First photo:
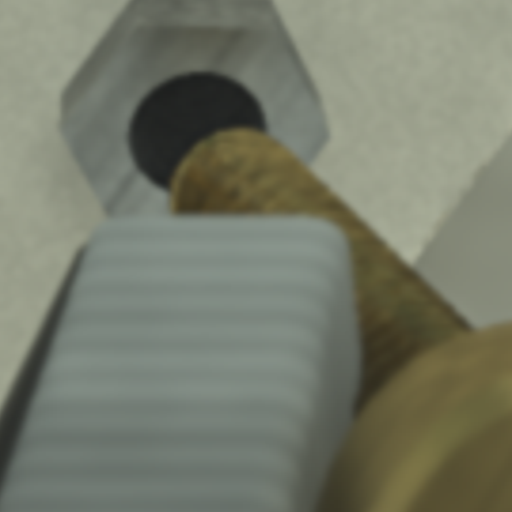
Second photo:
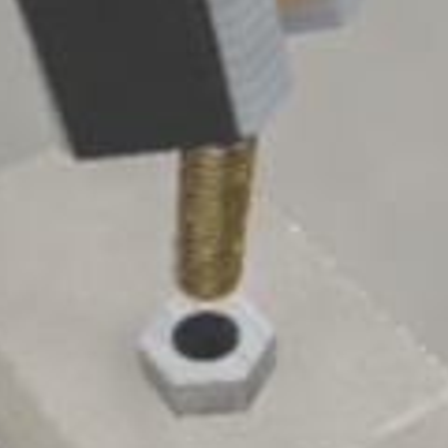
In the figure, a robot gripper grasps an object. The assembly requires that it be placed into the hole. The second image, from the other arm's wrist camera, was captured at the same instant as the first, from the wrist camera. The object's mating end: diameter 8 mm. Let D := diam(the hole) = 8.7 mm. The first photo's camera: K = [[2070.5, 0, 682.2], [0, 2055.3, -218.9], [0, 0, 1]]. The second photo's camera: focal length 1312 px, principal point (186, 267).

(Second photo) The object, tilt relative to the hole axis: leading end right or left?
left

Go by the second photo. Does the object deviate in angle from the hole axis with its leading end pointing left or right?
left

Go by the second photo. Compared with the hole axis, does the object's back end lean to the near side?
yes
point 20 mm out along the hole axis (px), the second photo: (193, 214)
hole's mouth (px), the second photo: (205, 336)
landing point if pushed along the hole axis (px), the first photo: (223, 108)
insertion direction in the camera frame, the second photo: [0.08, 0.71, 0.70]
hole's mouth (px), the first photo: (197, 134)
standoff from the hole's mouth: 12.5 mm
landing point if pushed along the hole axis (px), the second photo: (213, 348)
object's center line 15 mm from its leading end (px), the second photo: (213, 196)
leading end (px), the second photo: (206, 275)
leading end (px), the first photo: (236, 193)

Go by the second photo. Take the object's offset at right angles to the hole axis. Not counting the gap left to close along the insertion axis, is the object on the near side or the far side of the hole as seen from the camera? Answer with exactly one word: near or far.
near
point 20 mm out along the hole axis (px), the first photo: (214, 282)
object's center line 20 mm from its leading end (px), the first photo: (319, 291)
